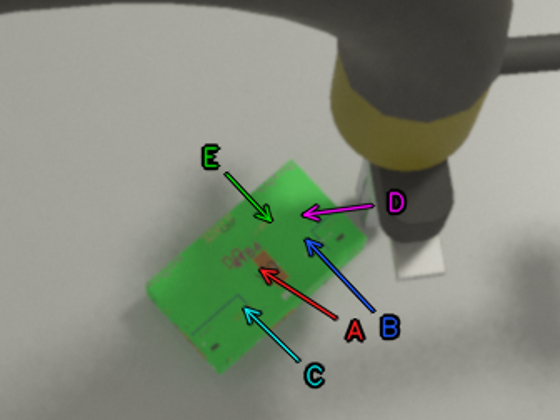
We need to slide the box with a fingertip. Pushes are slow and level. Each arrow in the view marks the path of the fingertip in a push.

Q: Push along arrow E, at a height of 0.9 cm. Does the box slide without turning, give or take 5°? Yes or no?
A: No
